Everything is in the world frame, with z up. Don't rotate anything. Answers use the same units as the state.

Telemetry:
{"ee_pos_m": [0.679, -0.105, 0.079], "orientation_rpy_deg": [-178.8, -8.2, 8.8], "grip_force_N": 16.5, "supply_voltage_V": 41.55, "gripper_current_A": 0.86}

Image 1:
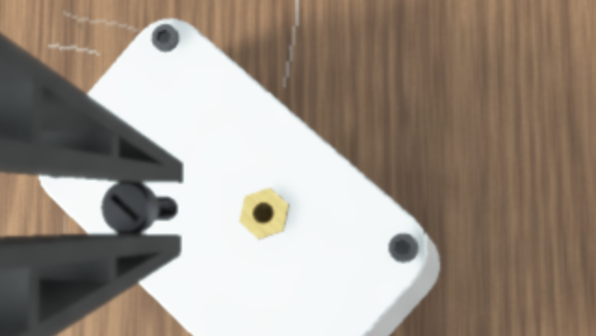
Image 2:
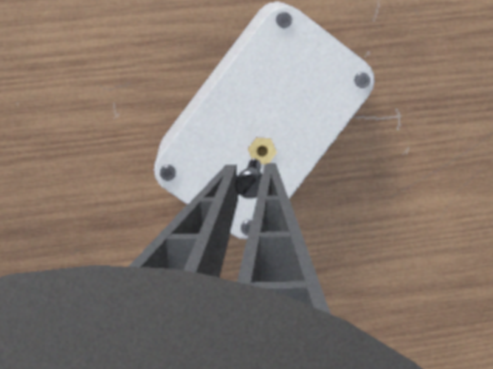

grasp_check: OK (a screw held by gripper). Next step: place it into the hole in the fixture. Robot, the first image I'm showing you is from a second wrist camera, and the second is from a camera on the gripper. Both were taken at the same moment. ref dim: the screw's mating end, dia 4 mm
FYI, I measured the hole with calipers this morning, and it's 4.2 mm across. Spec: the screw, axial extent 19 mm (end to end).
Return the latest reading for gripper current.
0.86 A
